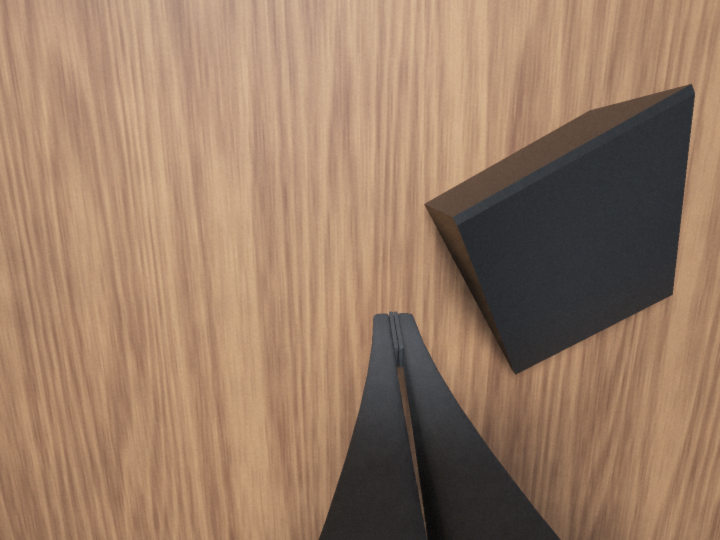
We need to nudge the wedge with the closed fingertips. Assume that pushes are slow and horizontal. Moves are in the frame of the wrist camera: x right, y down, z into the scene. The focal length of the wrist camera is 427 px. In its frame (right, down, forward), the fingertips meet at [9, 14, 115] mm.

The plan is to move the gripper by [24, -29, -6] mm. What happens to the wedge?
It slides, and turns clockwise by about 20° (seen from above).
